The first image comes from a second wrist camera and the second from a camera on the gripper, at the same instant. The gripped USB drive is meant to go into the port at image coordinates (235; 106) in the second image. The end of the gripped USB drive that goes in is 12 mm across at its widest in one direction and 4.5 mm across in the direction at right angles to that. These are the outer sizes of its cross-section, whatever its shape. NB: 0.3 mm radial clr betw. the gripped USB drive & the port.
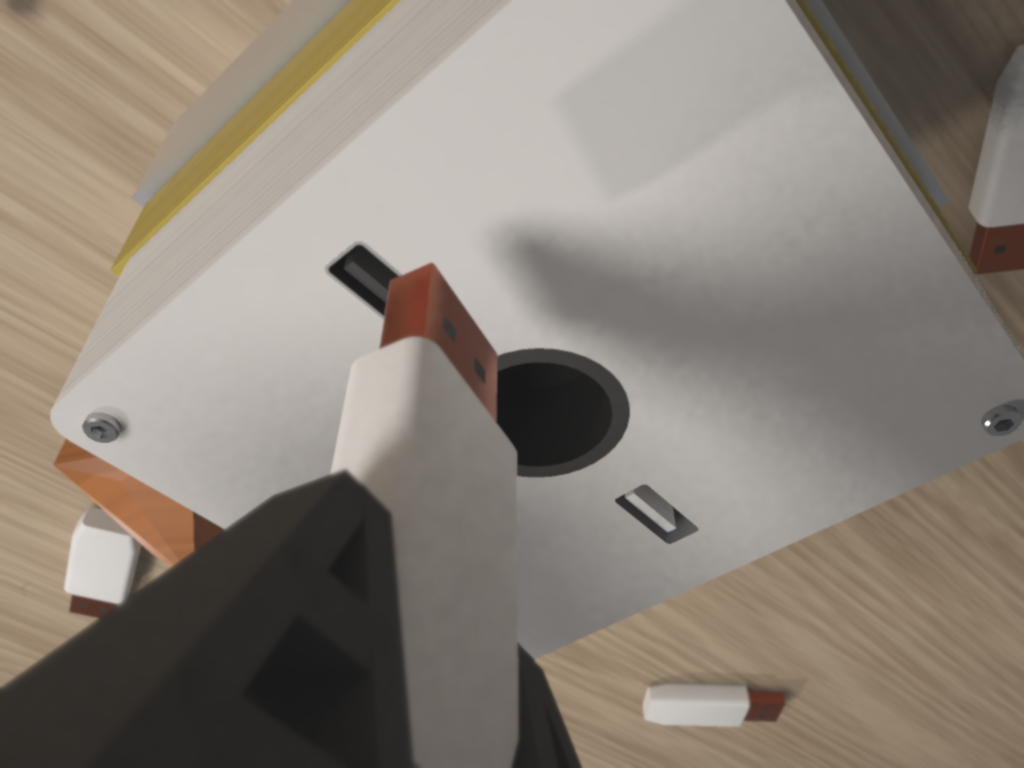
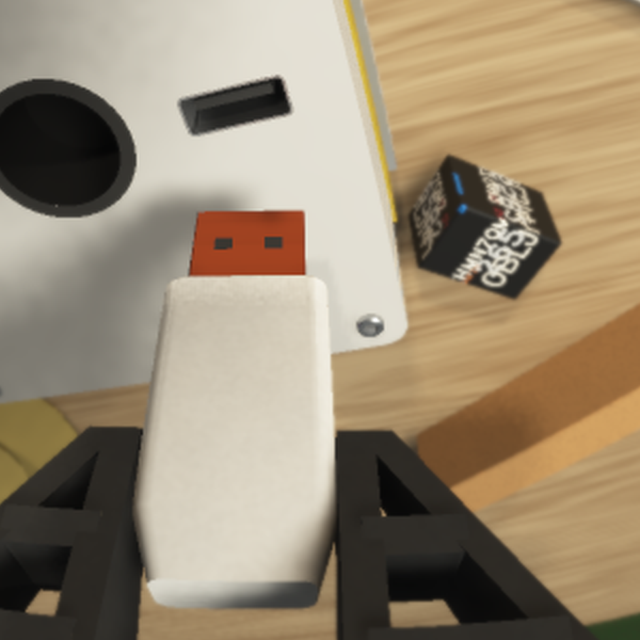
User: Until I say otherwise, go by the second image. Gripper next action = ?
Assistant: Roll the gripped USB drive 14° counterclockwise, as seen from its tail end. Move the gripped USB drive 3.4 mm left and 8.5 mm to the near side. Then push it straight in.
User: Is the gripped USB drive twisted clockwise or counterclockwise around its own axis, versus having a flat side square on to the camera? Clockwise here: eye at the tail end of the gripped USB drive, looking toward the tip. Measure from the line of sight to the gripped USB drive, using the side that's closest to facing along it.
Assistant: Counterclockwise
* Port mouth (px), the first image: [387, 293]
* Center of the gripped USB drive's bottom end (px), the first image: [445, 317]
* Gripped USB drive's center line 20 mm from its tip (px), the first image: [431, 485]
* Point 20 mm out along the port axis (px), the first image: [365, 432]
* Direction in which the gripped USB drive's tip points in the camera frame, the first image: [0.00, -0.68, 0.74]
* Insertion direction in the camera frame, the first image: [0.00, -0.69, 0.73]
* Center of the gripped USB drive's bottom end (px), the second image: [251, 224]
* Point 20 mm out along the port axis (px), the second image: [220, 210]
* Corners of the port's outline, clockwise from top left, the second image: [178, 100], [280, 76], [291, 112], [192, 135]
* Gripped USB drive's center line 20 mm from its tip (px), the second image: [243, 361]
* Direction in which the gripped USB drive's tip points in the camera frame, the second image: [-0.02, -0.70, 0.71]
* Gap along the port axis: 11.4 mm
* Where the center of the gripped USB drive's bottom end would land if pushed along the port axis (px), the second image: [256, 167]
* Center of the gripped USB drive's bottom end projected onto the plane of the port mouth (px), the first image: [451, 245]
